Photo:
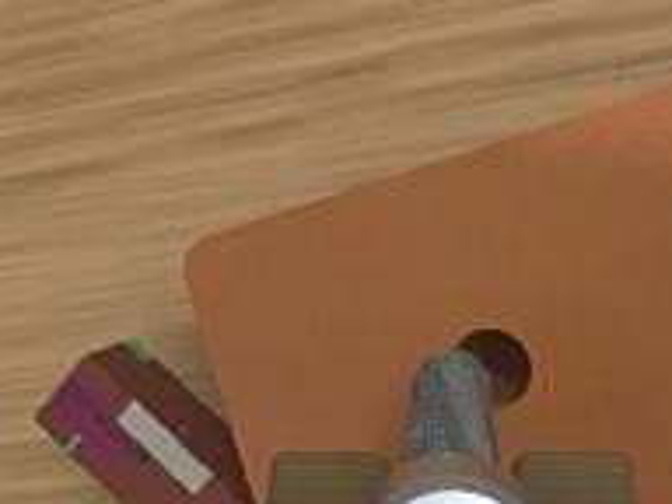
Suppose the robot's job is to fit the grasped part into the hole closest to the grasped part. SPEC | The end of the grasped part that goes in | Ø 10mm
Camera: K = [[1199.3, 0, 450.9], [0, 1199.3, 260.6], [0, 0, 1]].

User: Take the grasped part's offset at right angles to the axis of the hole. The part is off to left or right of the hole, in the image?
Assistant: Left

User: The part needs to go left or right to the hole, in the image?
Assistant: Right

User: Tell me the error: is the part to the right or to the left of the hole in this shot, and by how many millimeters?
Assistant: To the left, 3.1 millimeters

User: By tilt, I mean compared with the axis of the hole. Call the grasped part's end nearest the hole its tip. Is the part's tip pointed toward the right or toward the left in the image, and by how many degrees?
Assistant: Toward the left, 11°

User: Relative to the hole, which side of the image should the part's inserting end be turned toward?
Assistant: Right

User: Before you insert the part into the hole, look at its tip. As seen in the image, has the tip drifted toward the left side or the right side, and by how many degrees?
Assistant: The left side, 11 degrees

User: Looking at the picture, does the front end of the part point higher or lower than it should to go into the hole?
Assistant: higher
